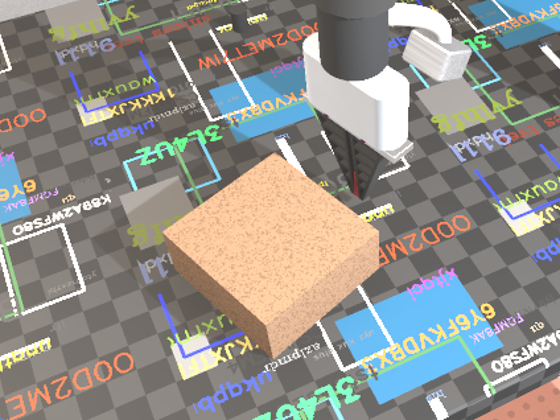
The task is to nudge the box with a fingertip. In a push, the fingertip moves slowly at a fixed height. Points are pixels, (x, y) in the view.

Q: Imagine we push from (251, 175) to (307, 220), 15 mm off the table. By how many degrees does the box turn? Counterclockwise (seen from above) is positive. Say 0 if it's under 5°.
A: -32

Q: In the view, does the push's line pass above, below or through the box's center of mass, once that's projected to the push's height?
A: Above it

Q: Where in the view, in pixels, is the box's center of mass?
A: (274, 250)

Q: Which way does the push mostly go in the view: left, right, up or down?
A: right
